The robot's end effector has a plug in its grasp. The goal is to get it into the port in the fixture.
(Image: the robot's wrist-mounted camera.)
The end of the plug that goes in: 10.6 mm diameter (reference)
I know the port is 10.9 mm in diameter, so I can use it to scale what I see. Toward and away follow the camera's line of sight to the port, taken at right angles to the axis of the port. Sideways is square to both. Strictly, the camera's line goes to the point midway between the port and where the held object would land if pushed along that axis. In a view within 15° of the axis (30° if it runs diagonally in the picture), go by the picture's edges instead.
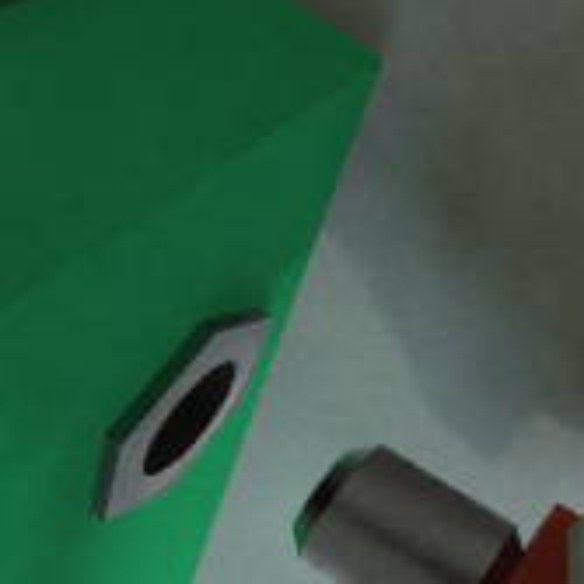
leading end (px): (323, 489)
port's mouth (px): (190, 418)
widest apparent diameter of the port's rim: 143 px
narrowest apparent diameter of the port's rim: 39 px
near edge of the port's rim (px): (173, 406)
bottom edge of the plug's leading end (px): (293, 529)
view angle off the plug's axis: 82 degrees
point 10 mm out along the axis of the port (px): (305, 501)
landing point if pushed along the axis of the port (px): (204, 406)
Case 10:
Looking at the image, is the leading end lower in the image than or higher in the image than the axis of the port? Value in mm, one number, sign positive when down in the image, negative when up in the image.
-1
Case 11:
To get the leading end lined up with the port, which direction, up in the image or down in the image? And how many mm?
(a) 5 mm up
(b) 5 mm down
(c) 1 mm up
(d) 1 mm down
d
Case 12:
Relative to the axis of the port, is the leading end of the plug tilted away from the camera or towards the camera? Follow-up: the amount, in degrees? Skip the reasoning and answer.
0 degrees
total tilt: 0 degrees
